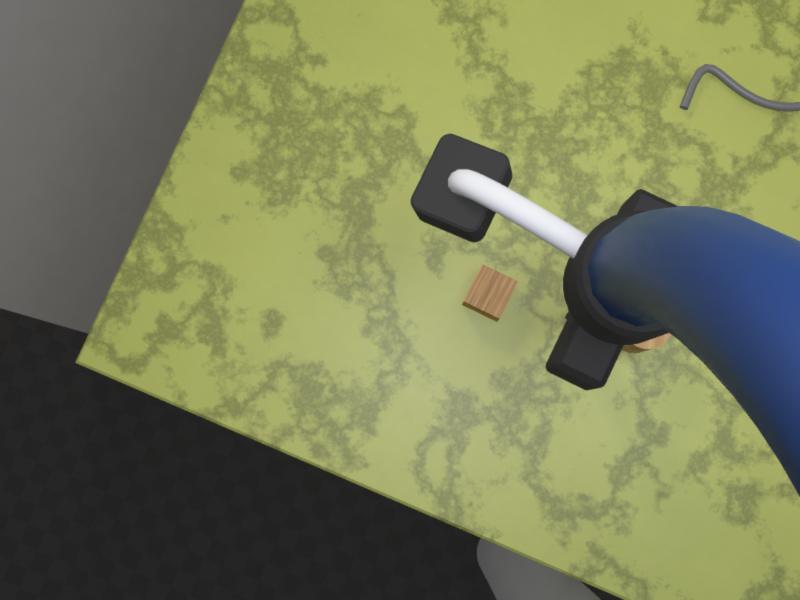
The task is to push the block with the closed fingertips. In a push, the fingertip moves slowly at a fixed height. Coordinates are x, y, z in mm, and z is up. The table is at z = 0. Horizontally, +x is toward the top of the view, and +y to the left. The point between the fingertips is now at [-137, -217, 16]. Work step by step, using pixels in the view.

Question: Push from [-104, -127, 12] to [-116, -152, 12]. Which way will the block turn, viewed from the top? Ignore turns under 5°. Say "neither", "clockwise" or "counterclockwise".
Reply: Center of mass: [489, 293]
Path: [443, 270] to [478, 287]
The line of the push goes through the center of mass.
That leaves almost no lever to turn it.
Answer: neither
